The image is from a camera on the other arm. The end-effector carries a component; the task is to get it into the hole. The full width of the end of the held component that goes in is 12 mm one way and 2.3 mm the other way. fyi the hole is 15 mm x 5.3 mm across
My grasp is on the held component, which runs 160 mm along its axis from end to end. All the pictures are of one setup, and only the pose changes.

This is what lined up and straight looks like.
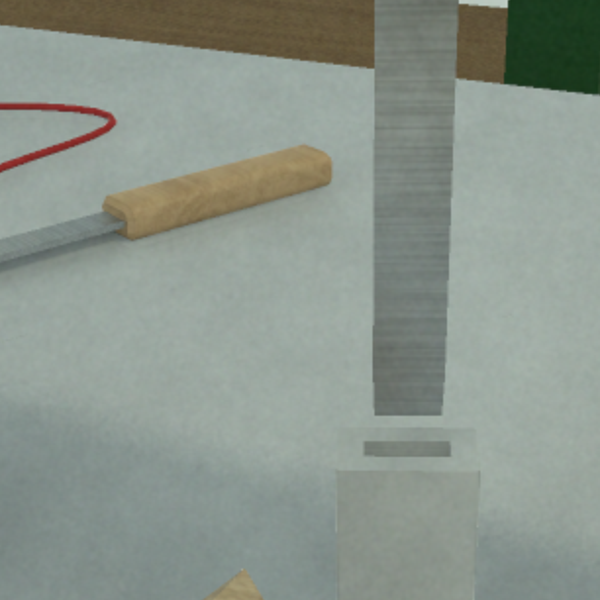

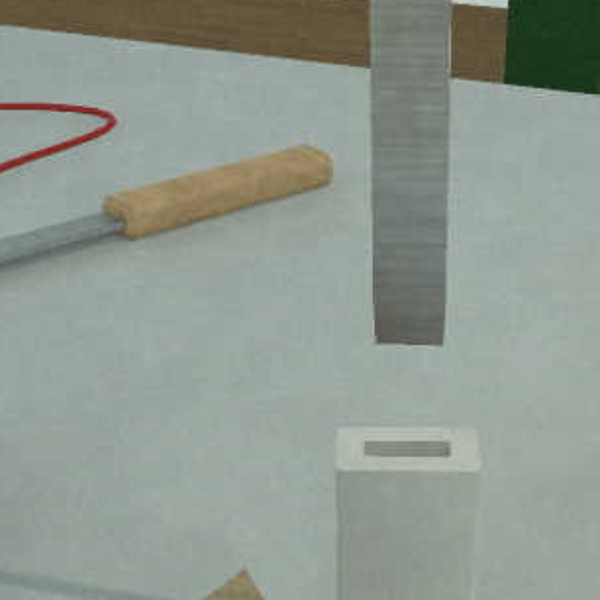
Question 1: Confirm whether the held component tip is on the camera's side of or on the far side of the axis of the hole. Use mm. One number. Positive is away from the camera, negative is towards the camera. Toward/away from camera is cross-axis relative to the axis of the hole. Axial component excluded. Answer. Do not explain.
4.8

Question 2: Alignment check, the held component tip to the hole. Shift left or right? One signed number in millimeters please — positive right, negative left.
0.0

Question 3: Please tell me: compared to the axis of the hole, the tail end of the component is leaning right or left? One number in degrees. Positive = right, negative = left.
-1

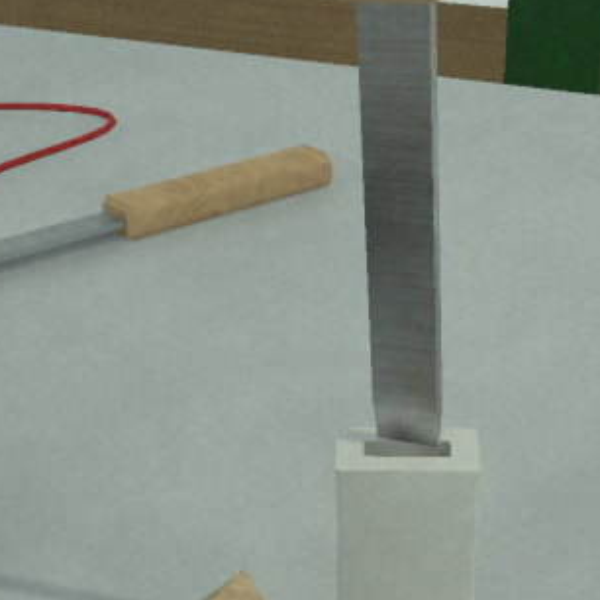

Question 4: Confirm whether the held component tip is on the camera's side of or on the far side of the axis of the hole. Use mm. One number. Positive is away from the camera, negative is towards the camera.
2.0

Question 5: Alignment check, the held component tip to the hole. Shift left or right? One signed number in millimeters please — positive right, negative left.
-0.2

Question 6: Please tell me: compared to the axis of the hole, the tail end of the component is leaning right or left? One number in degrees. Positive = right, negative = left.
-3

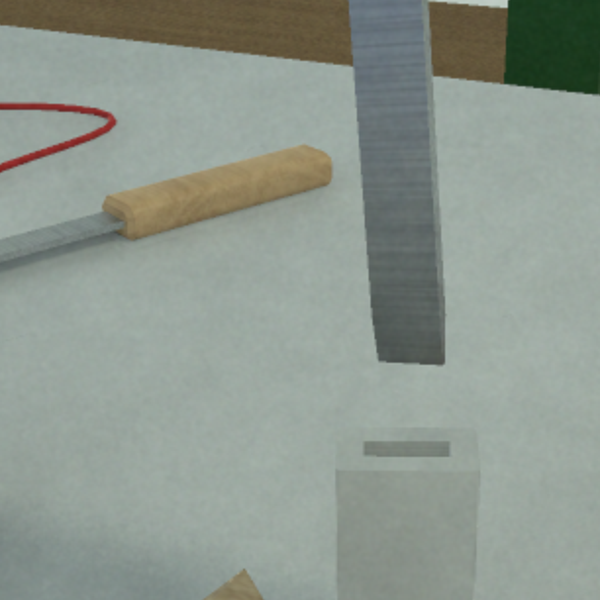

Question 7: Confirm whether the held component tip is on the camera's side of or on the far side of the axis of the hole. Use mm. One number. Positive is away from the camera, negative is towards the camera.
-4.6

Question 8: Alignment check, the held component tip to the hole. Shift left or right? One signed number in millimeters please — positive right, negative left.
-0.4

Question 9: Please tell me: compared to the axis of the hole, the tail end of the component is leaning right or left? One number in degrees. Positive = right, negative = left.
-5

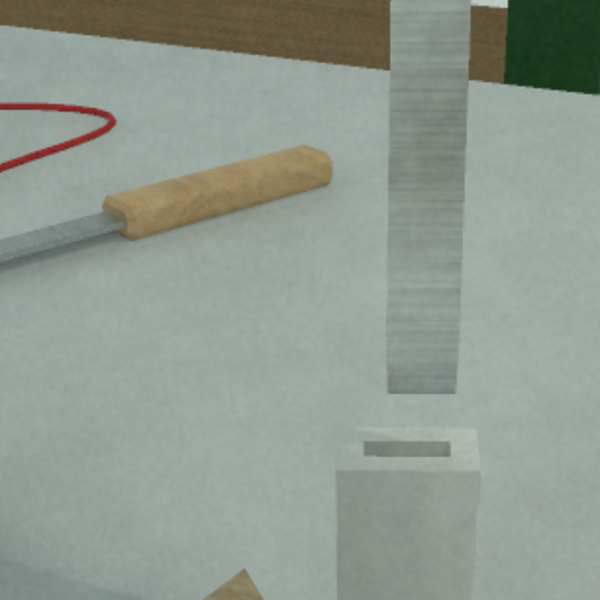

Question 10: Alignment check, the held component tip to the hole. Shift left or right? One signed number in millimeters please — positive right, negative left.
-2.2

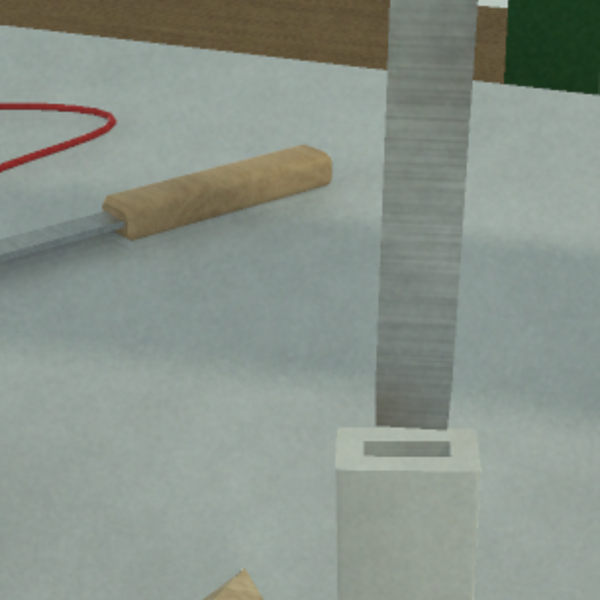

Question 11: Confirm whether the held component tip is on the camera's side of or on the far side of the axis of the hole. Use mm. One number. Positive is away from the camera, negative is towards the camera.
-12.3

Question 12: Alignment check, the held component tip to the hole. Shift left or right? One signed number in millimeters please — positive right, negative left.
-0.7

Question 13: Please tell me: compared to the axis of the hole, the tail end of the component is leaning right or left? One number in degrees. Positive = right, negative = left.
2

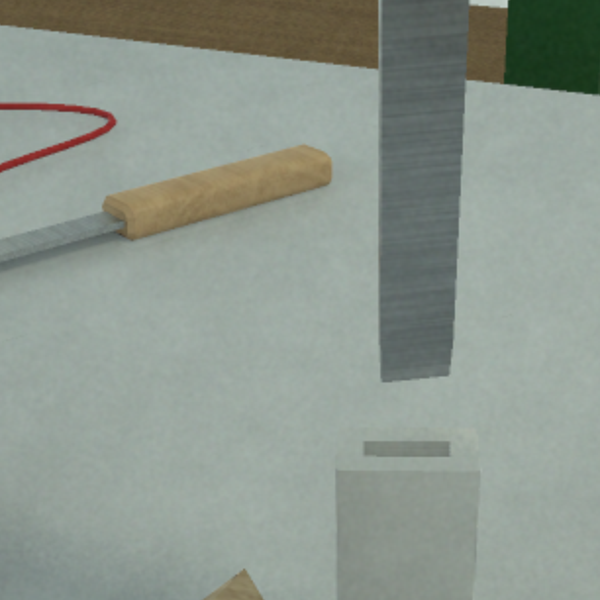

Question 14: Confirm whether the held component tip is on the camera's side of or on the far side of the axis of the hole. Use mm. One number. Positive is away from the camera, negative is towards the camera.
0.6

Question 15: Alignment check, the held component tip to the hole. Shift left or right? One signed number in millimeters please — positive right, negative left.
-1.1

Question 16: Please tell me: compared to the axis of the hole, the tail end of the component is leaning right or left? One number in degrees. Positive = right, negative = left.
0

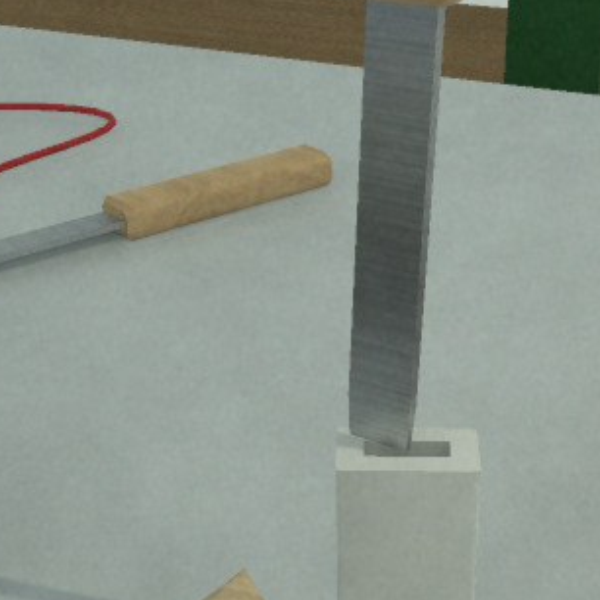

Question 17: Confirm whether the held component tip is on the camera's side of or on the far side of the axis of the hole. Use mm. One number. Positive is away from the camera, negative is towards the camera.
1.1

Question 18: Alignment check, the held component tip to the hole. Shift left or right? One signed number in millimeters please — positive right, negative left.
4.8

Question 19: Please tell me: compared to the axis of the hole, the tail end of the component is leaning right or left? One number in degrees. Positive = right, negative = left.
3
